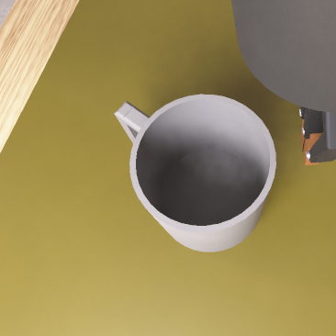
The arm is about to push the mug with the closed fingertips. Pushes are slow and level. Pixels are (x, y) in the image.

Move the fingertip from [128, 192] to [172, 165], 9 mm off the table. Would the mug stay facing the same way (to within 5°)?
No
